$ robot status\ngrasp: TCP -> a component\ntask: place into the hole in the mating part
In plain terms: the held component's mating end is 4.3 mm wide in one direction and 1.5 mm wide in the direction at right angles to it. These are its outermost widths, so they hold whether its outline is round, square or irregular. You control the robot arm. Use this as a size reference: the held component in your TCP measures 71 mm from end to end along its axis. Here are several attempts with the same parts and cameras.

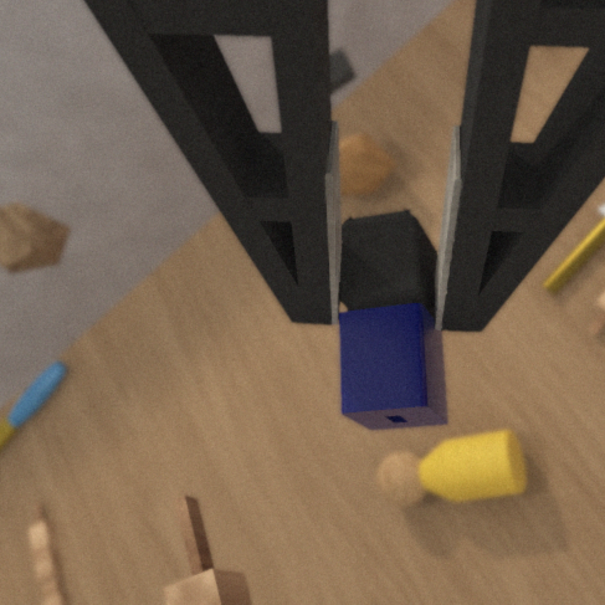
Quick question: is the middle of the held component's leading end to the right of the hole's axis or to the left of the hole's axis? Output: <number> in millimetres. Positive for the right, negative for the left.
-26.0
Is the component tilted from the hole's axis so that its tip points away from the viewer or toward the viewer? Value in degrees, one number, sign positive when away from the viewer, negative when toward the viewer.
8
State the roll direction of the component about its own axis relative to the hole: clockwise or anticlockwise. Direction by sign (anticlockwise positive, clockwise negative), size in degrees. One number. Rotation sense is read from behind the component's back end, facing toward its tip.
-4
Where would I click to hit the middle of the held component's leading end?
(185, 498)

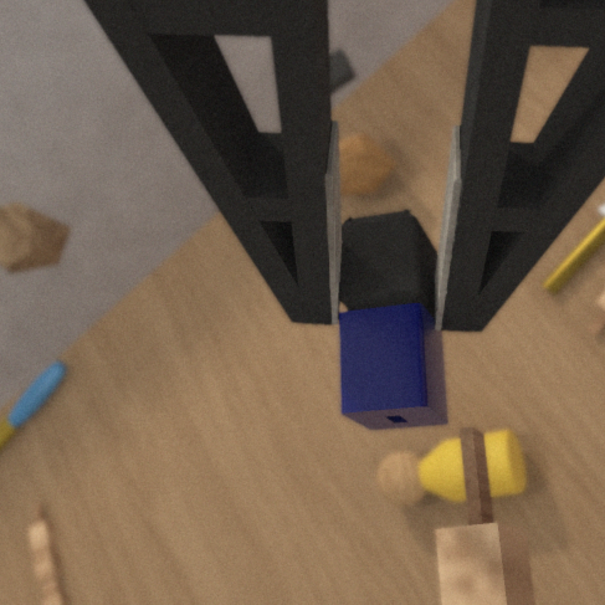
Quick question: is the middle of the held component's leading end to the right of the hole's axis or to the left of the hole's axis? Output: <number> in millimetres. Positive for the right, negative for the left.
8.4
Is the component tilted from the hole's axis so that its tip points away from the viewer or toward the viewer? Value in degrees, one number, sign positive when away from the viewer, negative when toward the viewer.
3
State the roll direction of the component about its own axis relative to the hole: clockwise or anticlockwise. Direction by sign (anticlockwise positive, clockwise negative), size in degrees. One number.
8
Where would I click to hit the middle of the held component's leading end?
(471, 430)

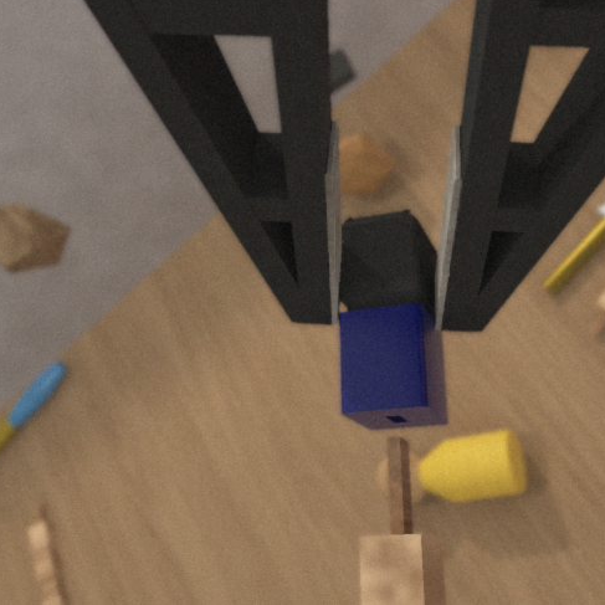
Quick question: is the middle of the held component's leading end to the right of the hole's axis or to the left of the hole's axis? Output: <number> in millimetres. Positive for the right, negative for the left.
0.0
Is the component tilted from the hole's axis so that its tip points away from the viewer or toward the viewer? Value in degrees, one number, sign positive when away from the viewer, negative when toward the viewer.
0
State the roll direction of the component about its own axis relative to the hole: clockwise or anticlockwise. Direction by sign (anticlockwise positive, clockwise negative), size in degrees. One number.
0
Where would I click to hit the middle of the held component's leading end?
(397, 439)

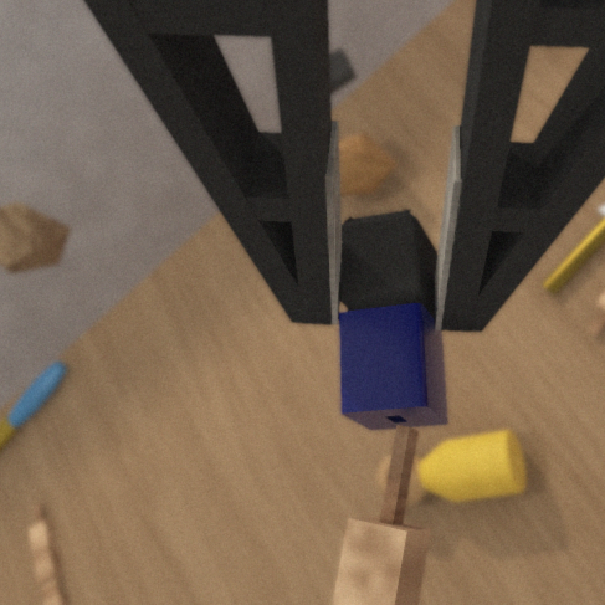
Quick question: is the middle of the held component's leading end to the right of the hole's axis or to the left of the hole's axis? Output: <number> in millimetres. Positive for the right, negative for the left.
1.2
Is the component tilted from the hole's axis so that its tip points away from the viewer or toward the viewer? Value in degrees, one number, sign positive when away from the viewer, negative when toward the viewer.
-8
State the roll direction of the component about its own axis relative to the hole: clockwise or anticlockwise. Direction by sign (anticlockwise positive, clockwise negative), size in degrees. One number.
1
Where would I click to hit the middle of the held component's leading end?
(408, 427)
